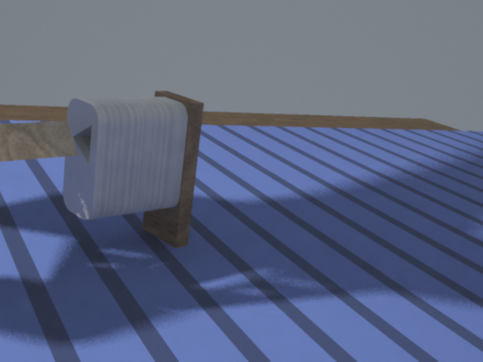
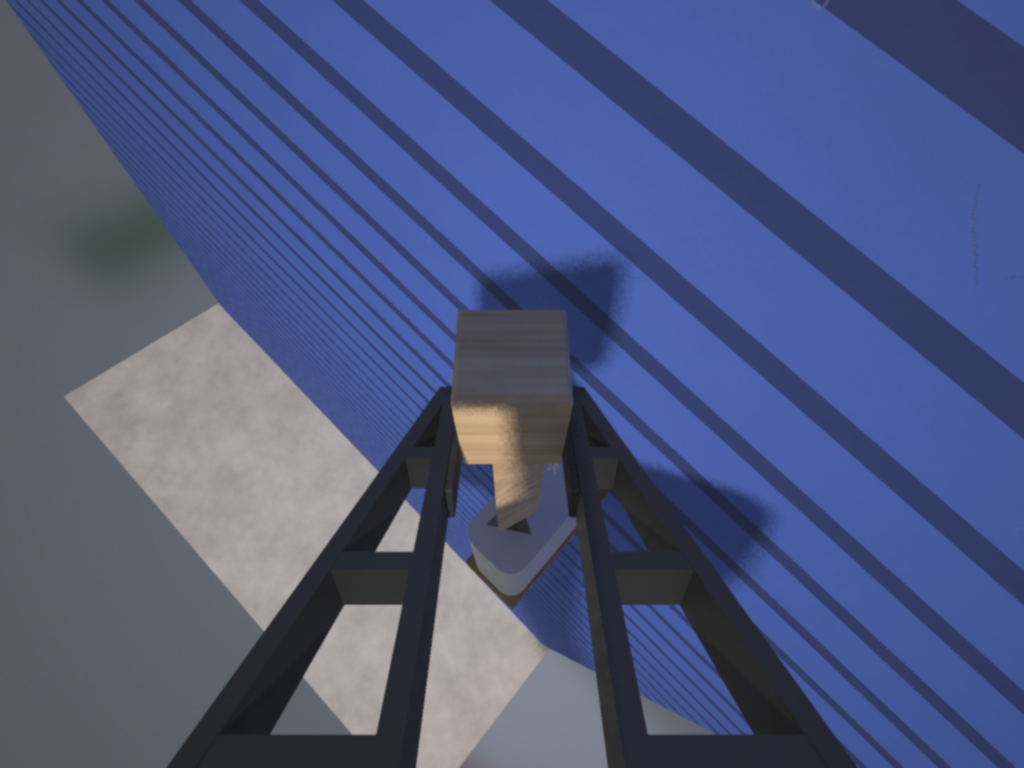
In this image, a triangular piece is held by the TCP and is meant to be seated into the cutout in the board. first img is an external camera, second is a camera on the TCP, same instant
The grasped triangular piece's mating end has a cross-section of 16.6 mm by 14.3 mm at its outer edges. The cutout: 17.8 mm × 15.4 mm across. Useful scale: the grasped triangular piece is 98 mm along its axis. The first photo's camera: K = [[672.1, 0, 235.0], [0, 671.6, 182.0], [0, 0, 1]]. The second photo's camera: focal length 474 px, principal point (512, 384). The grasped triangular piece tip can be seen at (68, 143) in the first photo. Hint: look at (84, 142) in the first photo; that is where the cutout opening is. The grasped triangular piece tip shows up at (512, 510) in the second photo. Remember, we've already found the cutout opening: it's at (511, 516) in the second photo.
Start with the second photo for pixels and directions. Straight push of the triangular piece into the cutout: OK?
No. Twist the triangular piece 42° clockwise, as seen from its back end. Then guide it straight in.
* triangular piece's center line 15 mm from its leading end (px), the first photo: (35, 145)
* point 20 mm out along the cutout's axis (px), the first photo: (41, 145)
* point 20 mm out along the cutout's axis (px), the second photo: (511, 499)
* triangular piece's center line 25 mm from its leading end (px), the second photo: (512, 486)
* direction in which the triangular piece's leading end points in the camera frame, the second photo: [0.00, 0.54, 0.84]
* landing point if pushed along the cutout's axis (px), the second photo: (512, 516)
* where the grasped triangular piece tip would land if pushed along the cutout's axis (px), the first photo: (84, 142)
